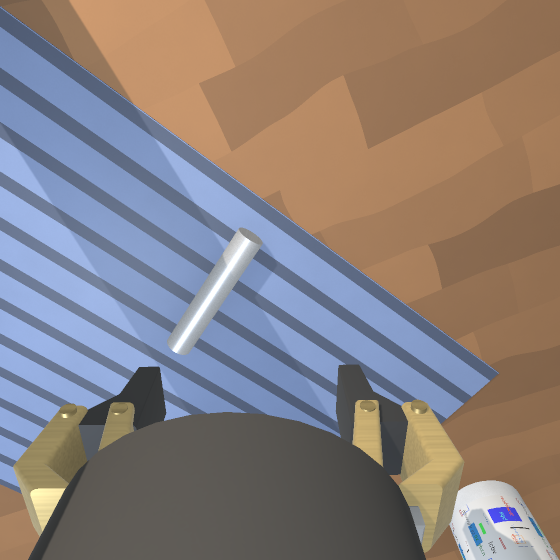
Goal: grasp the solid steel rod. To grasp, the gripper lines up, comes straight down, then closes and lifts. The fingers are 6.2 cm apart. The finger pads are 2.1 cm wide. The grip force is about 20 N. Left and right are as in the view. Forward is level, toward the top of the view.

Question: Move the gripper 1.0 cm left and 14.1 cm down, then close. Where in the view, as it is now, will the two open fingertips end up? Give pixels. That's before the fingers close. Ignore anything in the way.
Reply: [199, 253] and [293, 252]

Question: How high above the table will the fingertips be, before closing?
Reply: 0.7 cm

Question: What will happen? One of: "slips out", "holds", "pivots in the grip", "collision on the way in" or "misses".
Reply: holds

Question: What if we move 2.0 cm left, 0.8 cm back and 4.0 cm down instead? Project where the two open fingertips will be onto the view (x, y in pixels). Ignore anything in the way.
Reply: [141, 348] and [279, 346]

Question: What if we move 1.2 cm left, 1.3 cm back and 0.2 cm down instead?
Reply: [137, 417] and [303, 415]

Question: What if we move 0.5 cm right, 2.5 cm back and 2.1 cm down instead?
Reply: [193, 406] and [339, 404]

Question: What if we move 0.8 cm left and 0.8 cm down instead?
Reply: [147, 376] and [313, 375]

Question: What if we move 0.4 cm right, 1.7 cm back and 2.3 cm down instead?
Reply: [189, 388] and [336, 387]

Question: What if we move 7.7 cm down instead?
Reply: [198, 296] and [317, 295]

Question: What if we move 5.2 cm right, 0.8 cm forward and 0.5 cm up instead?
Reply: [311, 380] and [493, 378]
